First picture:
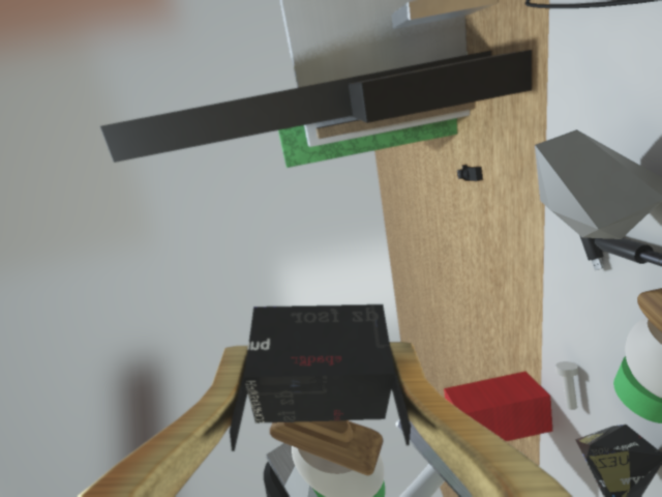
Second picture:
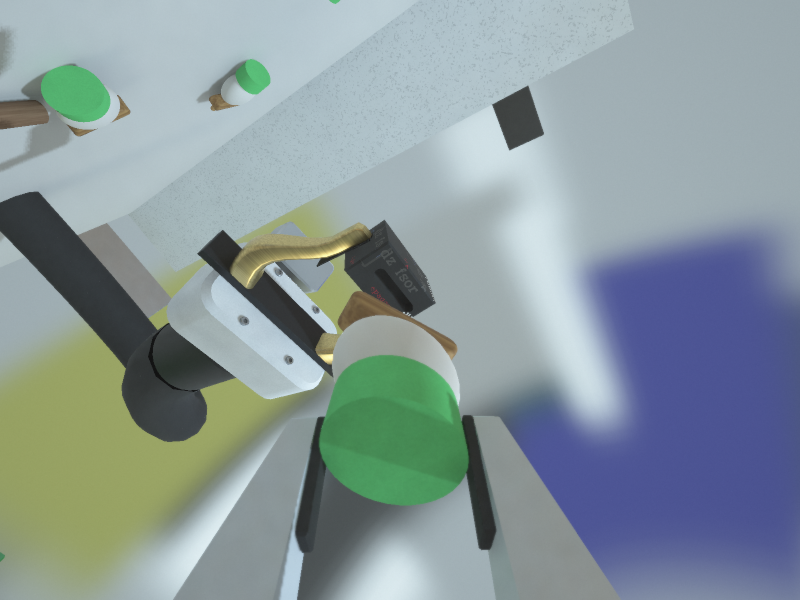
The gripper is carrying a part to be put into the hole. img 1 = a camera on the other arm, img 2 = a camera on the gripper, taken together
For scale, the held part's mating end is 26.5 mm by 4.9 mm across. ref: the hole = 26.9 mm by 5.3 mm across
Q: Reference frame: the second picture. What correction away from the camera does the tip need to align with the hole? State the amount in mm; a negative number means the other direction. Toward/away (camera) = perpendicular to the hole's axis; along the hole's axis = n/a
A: 0.0
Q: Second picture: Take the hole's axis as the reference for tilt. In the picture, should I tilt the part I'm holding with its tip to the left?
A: Yes
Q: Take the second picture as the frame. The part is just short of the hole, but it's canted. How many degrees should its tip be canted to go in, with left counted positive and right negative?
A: +5°
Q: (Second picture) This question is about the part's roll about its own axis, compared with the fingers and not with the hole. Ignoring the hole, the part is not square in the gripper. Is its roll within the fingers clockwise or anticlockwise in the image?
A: Clockwise
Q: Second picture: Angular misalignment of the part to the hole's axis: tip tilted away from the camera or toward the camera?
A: away
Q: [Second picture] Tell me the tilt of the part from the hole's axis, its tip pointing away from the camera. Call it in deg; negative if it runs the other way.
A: 11
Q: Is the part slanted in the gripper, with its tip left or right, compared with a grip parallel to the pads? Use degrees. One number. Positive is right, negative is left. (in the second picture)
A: 1
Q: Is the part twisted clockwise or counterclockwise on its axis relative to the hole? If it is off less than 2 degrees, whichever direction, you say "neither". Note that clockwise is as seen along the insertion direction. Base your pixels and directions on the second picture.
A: counterclockwise
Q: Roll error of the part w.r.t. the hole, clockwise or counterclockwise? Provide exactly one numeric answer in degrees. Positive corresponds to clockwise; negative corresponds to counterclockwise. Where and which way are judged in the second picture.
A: -25
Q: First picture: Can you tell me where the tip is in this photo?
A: (314, 416)
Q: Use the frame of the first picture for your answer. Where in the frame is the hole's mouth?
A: (313, 387)
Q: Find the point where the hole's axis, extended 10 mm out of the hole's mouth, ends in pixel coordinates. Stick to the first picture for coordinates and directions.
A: (314, 402)
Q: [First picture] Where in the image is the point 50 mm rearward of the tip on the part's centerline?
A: (341, 467)
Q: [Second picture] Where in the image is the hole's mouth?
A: (394, 291)
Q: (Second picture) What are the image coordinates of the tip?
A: (398, 316)
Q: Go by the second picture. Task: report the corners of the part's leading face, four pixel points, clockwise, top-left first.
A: (374, 297), (428, 326), (422, 335), (369, 307)
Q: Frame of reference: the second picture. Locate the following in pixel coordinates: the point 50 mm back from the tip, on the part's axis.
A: (396, 389)
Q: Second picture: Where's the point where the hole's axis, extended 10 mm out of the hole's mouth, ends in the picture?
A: (396, 303)
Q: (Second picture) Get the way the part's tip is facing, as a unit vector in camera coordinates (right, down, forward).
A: [0.01, -0.36, 0.93]
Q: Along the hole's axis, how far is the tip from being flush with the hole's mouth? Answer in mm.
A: 20.3 mm
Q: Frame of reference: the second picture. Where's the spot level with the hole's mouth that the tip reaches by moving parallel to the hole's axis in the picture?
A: (394, 291)
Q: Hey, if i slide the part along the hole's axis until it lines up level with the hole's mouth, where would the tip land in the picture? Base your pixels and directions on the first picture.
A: (313, 387)
